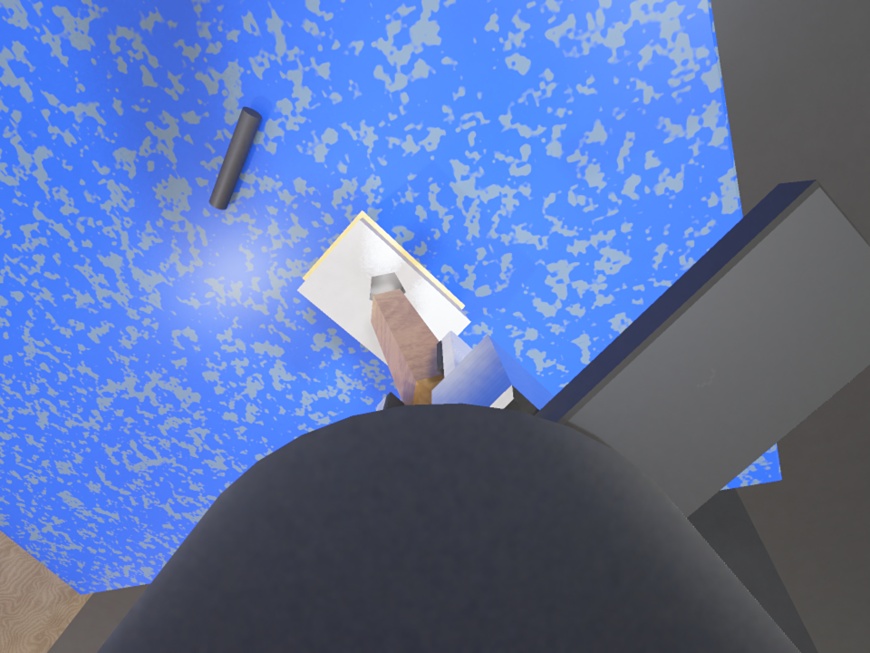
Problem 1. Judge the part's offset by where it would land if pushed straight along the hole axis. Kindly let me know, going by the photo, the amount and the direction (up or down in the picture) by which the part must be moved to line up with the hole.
Up, 1 mm

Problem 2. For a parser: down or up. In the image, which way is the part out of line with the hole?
down

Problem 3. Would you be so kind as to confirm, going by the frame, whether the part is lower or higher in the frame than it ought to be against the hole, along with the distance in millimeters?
Lower, 1 mm

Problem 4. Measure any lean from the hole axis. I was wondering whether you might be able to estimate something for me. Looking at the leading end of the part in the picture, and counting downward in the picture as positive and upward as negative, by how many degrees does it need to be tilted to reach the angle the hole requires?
+3°

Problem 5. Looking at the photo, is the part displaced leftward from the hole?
No

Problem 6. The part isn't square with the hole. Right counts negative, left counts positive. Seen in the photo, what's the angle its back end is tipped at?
-8°

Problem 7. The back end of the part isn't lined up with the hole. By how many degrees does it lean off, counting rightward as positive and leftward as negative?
+8°
